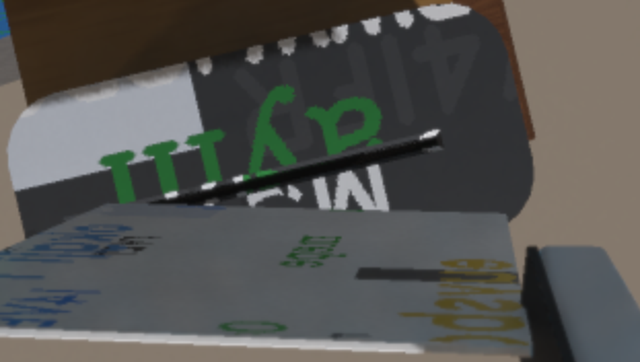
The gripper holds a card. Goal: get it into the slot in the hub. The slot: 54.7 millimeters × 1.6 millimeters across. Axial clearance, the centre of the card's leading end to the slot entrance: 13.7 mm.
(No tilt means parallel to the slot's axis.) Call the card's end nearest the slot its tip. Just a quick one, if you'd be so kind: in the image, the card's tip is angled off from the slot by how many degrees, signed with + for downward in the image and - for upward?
-8°

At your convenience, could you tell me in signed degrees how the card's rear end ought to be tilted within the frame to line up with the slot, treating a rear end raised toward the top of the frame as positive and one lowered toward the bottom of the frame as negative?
+8°
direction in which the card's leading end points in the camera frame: [0.13, -0.13, 0.98]

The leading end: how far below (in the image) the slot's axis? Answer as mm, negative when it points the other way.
4

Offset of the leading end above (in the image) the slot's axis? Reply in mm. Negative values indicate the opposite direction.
-4
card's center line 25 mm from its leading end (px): (279, 235)

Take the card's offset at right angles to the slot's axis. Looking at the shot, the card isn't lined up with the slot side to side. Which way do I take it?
Left

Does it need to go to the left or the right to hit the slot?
left
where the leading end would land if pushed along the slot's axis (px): (300, 213)
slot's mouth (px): (253, 183)
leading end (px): (303, 211)
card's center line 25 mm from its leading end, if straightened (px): (310, 205)

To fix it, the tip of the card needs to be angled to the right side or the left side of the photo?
It needs to be angled to the left side.

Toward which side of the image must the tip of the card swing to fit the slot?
Left

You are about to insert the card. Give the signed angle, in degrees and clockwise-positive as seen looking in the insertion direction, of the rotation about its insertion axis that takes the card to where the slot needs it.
-14°

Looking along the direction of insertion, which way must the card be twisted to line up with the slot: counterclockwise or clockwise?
counterclockwise
